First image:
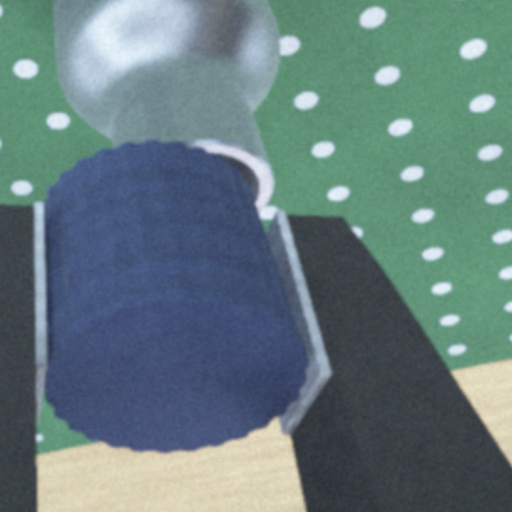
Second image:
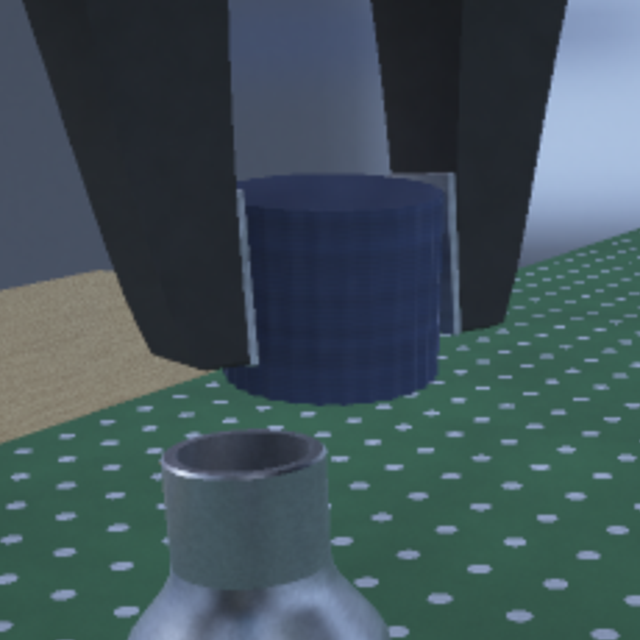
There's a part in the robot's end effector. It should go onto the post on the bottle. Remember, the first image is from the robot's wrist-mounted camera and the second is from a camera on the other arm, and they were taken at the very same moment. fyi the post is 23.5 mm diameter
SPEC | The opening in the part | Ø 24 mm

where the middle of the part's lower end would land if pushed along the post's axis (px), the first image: (136, 157)
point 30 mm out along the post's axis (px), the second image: (228, 234)
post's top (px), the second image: (243, 451)
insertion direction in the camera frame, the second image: [0.03, 0.93, 0.35]
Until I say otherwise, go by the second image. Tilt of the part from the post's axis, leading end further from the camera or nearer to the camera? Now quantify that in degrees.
4° further
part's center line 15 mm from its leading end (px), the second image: (330, 260)
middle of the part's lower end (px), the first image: (145, 220)
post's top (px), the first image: (196, 195)
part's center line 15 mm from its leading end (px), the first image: (162, 314)
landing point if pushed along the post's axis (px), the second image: (334, 451)
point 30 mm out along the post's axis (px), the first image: (237, 383)
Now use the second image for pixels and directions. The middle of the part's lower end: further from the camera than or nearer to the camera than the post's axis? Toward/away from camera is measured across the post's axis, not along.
nearer
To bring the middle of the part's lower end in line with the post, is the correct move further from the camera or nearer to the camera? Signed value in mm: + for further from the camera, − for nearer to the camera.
3
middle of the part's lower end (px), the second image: (330, 370)
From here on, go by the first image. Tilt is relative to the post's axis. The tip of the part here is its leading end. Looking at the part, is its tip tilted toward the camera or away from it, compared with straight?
away
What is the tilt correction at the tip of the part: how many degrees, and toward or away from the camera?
5° toward the camera
